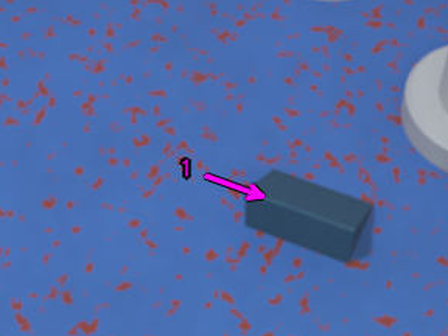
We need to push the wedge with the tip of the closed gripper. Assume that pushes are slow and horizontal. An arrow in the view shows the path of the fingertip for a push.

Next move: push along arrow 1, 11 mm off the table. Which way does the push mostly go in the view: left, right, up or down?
right

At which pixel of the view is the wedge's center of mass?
[306, 212]

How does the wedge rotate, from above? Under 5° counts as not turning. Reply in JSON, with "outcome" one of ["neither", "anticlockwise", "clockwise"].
{"outcome": "neither"}
